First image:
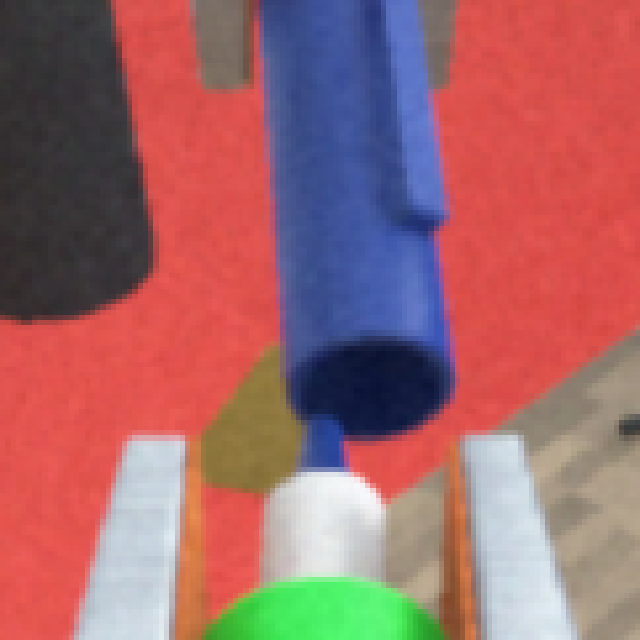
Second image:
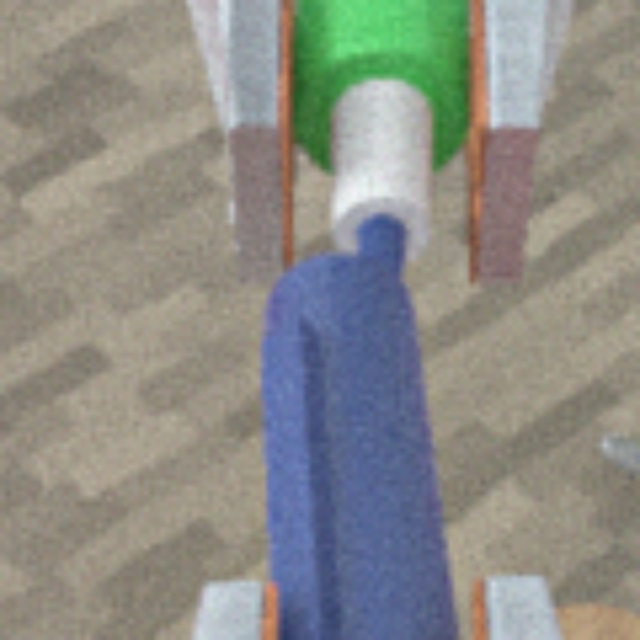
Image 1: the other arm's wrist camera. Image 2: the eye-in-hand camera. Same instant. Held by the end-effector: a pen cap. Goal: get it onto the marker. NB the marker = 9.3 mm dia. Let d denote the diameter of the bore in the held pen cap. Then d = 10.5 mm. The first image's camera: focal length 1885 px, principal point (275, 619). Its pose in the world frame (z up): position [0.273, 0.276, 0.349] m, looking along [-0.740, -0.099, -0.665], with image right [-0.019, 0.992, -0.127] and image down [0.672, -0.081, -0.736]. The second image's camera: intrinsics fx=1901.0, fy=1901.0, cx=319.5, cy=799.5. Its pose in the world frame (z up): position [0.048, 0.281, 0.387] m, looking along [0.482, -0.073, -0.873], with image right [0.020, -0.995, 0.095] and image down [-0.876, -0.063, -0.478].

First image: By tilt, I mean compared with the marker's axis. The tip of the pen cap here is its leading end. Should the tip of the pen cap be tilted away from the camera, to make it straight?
No

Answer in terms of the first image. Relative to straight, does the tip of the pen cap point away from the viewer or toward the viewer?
away

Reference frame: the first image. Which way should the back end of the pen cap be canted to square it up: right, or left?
It should be canted right.

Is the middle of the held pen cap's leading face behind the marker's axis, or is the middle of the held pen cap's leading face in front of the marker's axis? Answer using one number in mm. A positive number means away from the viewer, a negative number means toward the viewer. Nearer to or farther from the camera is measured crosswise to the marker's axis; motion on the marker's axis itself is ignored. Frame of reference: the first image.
-1.8
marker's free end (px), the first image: (322, 431)
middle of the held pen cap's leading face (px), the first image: (371, 391)
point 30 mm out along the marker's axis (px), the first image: (321, 210)
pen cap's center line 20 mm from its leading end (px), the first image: (350, 200)
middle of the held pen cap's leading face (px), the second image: (339, 317)
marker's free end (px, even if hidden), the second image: (381, 314)
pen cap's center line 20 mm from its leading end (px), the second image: (352, 465)
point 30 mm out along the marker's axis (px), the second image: (381, 600)
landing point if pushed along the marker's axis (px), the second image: (339, 297)
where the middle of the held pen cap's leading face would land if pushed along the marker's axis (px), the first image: (371, 410)

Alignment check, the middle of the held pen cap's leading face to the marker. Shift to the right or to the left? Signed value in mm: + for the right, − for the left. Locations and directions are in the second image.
3.6

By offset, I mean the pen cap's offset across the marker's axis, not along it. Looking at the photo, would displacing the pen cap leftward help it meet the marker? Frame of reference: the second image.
No

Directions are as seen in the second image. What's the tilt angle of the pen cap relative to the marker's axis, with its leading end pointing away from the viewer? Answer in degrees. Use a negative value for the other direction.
12

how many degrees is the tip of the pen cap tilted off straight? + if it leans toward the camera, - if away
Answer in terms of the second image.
-12°
